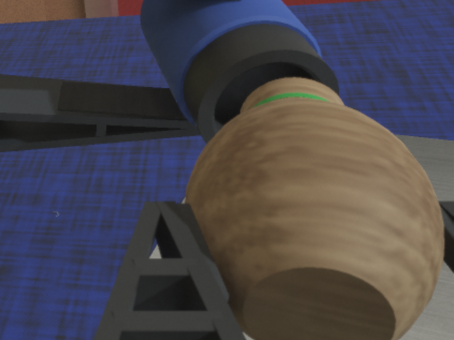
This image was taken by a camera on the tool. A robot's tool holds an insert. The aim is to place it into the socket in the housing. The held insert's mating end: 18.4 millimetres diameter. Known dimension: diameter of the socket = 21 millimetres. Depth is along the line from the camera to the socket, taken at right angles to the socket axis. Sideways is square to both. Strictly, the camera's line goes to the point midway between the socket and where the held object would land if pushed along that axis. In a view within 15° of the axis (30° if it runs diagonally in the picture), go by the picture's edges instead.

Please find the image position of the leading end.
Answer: (291, 117)
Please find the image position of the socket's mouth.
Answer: (267, 109)
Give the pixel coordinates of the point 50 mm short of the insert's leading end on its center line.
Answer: (316, 316)
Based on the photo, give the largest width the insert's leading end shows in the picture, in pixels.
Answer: 102 px
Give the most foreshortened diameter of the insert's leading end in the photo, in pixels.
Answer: 77 px
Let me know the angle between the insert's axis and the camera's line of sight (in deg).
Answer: 32°
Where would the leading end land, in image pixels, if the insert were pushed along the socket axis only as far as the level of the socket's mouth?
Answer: (272, 90)
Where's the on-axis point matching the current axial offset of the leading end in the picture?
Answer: (286, 137)
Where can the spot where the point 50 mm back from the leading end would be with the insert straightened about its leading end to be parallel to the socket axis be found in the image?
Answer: (446, 337)
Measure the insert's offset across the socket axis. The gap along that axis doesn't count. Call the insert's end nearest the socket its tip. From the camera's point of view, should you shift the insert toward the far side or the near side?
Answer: The far side
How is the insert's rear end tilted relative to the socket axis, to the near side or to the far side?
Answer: Near side
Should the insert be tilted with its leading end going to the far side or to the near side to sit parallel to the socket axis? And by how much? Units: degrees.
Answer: Near side, 13°
